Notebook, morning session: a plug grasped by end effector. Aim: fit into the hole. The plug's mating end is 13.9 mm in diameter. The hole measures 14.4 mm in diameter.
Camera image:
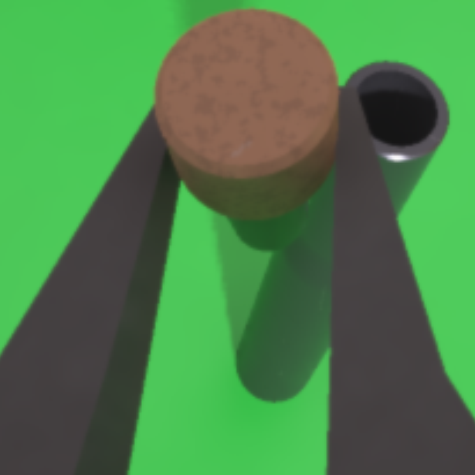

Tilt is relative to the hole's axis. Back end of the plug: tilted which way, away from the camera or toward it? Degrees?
Toward the camera, 10°

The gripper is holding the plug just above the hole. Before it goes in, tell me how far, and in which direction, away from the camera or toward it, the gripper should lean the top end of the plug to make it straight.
10 degrees, away from the camera

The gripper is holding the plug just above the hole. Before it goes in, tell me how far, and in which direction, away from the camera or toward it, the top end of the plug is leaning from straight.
10 degrees, toward the camera

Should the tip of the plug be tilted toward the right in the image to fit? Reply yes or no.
no

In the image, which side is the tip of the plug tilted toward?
Right

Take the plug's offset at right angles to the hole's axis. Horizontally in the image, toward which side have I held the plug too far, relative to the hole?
The left.

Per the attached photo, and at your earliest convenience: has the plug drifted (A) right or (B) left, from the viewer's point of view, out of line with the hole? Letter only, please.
B

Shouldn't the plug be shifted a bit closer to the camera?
No

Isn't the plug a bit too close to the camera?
Yes
